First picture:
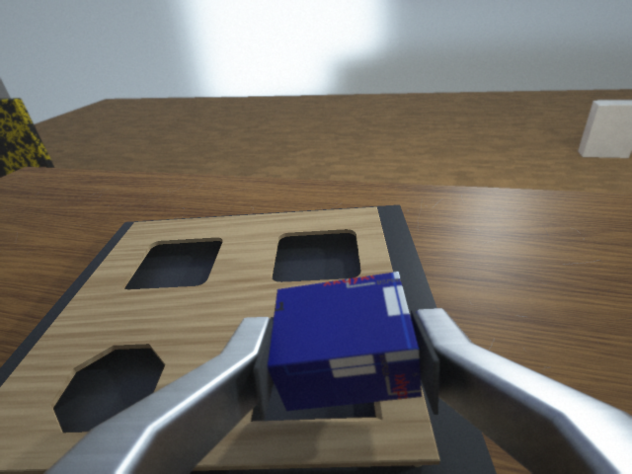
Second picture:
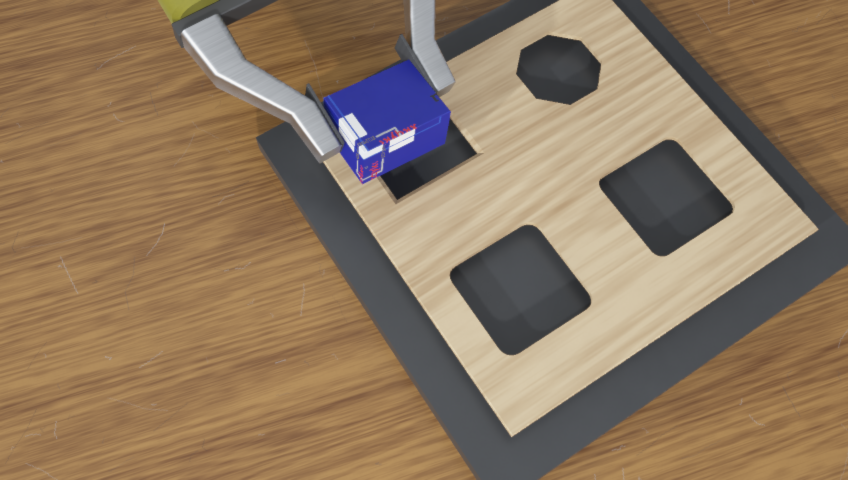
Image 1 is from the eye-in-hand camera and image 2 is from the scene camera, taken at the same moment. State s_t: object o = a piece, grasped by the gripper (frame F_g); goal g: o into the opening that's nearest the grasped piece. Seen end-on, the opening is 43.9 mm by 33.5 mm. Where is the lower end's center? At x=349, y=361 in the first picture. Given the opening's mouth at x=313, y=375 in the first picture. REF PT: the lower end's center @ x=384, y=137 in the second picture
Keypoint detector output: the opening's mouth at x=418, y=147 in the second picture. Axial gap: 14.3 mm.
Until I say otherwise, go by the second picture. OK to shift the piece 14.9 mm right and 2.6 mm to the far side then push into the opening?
No. Tilt the piece's tail end 5 deg left and 6 deg to the near side, pivoting on its lower end. Then make that move, and guide it straight in.
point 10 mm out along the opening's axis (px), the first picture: x=310, y=358
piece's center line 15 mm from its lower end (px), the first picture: x=342, y=332
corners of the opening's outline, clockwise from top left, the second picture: x=357, y=143, x=437, y=98, x=478, y=151, x=397, y=198
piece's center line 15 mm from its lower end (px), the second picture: x=386, y=117
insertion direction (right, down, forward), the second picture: [-0.01, 0.39, 0.92]
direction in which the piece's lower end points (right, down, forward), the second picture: [-0.09, 0.48, 0.87]
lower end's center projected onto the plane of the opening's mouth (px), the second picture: x=385, y=153
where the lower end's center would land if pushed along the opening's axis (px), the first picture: x=351, y=387
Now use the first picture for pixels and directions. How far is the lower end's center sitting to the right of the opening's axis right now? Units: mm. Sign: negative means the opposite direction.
13.7
